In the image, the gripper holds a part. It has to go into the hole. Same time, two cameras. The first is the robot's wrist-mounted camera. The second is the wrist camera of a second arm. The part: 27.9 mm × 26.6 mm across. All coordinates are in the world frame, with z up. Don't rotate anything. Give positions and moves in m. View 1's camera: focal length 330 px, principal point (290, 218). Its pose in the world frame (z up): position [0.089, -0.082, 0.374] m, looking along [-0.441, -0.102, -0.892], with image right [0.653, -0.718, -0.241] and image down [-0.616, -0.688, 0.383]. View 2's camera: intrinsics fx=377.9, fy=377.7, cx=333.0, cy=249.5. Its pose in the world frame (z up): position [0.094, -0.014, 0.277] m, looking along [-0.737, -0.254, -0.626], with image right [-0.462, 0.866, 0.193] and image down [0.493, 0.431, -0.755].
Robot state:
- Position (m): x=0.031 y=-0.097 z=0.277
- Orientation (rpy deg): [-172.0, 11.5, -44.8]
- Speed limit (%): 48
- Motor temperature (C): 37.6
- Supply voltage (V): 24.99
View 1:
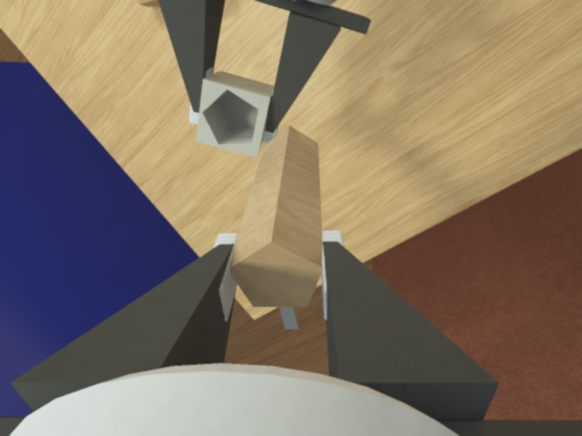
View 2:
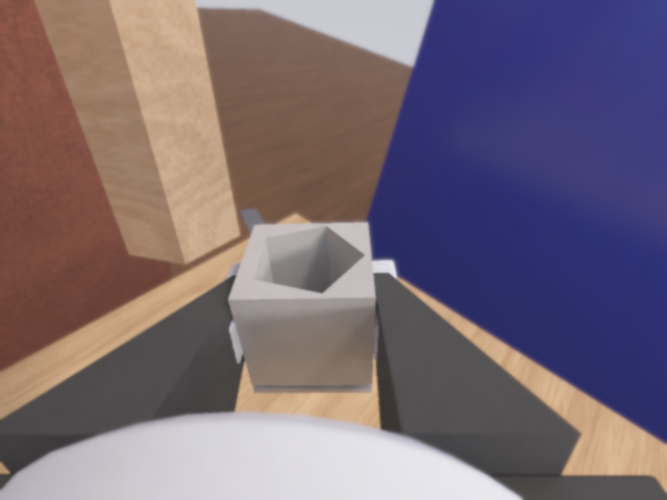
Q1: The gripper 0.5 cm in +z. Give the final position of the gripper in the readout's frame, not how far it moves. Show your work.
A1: Now at x=0.031 y=-0.097 z=0.277
Move by x=0.000 y=0.000 z=0.005
x: 0.031 + 0.000 = 0.031
y: -0.097 + 0.000 = -0.097
z: 0.277 + 0.005 = 0.282
Answer: x=0.031 y=-0.097 z=0.282
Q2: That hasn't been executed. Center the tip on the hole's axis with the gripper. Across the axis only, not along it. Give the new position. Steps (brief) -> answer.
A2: Now at x=0.031 y=-0.097 z=0.277
Move by x=-0.008 y=0.032 z=0.008
x: 0.031 - 0.008 = 0.023
y: -0.097 + 0.032 = -0.065
z: 0.277 + 0.008 = 0.285
Answer: x=0.023 y=-0.065 z=0.285
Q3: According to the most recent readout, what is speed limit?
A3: 48%
